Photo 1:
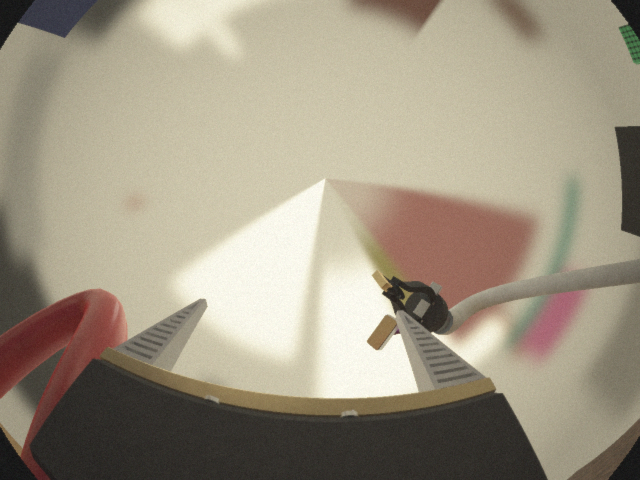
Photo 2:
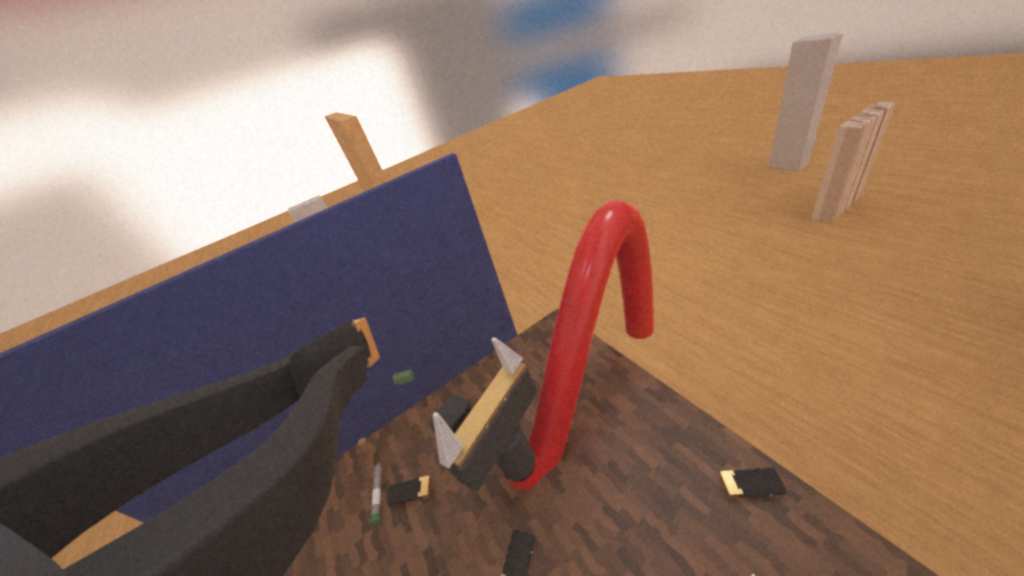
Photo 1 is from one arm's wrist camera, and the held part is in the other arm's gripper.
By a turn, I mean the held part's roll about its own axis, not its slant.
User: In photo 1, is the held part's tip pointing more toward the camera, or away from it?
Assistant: Toward

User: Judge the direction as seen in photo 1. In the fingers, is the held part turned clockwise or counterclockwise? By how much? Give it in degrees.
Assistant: 16° clockwise

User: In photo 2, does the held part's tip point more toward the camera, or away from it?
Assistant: Away

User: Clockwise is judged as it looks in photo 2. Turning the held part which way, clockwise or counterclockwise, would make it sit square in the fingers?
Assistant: Clockwise

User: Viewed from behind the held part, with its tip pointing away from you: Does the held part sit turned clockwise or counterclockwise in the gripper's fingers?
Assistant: Counterclockwise
